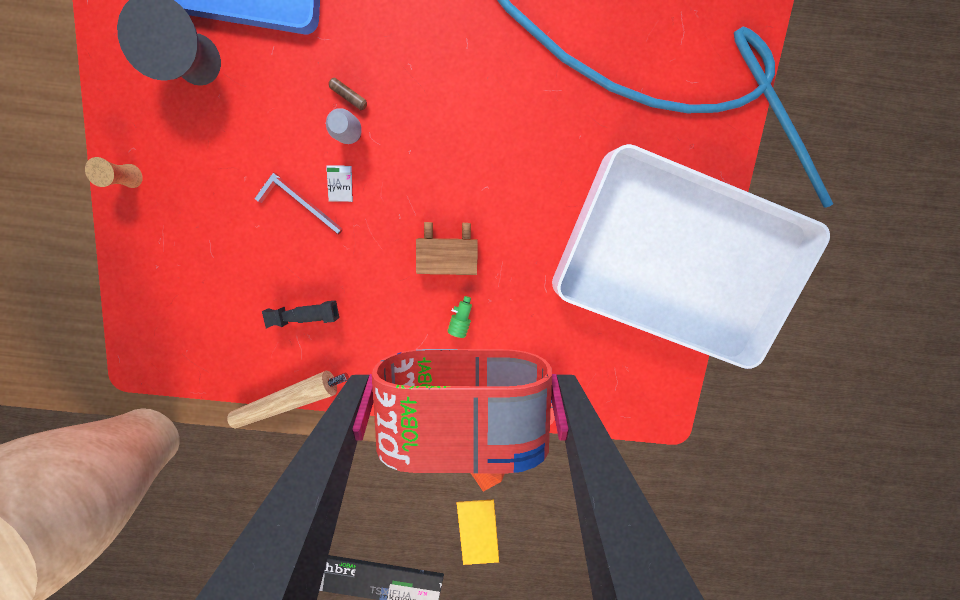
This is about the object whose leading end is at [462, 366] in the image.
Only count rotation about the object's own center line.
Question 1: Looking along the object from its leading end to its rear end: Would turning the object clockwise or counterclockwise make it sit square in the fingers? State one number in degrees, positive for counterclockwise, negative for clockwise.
0
